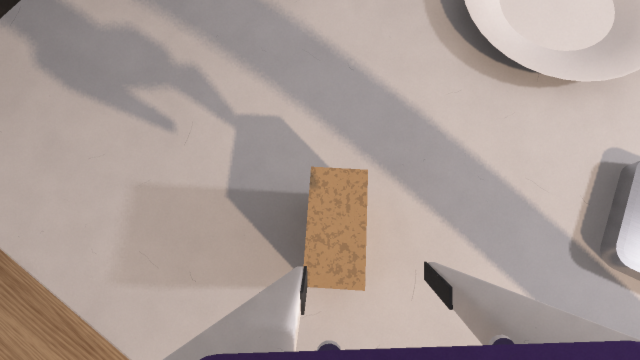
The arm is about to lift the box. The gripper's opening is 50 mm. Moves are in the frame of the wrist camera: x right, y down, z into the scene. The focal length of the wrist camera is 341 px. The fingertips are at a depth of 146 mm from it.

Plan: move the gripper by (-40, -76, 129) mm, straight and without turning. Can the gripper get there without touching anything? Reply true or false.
false

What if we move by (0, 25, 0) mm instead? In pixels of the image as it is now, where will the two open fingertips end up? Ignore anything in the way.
(307, 332) and (423, 328)

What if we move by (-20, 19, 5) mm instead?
(263, 313) and (375, 309)

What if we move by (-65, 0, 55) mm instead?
(201, 248) and (285, 245)

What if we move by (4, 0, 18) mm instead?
(317, 264) and (420, 260)
